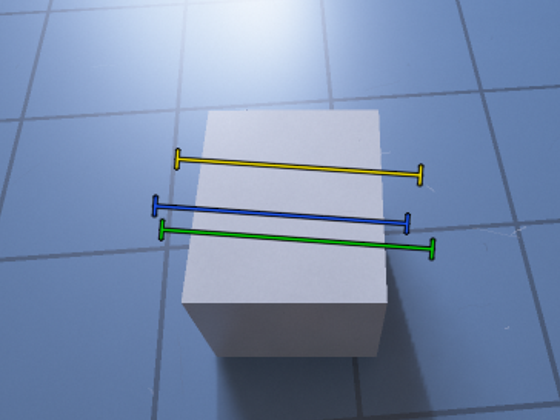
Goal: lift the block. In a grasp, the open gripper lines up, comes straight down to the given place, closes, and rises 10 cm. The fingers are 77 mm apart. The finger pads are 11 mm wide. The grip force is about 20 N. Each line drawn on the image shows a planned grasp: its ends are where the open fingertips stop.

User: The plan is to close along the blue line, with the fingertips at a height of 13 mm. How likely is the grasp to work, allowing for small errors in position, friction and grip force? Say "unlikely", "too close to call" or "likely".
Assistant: likely
